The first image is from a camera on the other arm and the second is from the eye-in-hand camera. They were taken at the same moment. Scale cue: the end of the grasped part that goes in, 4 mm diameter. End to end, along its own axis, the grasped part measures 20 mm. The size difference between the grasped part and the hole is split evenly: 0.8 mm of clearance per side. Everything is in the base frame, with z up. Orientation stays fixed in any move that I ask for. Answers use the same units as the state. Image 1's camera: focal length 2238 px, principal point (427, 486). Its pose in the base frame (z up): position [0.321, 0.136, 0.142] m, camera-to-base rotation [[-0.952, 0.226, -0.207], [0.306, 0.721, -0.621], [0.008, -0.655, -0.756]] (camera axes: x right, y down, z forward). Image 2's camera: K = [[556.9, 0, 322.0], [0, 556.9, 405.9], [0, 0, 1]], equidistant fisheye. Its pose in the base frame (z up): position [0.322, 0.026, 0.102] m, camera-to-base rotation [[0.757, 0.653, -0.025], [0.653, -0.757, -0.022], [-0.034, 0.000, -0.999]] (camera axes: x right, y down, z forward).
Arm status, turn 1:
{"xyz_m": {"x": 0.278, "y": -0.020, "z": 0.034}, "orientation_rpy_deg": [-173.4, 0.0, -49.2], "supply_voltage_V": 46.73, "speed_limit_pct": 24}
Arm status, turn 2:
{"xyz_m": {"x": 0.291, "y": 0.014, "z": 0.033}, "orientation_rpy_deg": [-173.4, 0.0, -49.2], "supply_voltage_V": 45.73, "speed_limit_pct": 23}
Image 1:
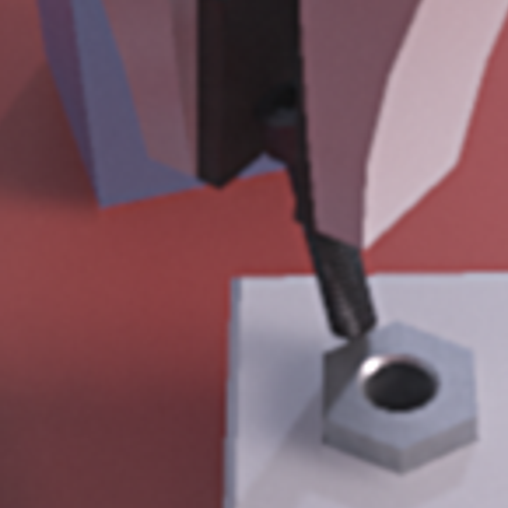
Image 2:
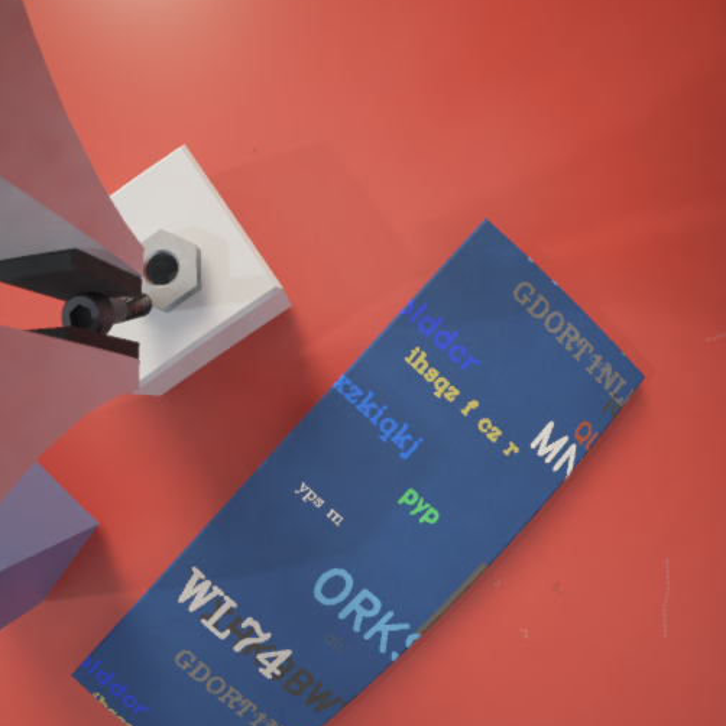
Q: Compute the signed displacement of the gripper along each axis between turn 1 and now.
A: {"x": 0.013, "y": 0.034, "z": -0.001}
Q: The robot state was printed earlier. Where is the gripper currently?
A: {"x": 0.291, "y": 0.014, "z": 0.033}
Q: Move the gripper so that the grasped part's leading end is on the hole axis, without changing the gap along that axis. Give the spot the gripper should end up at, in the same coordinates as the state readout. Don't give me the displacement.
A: {"x": 0.289, "y": 0.020, "z": 0.033}
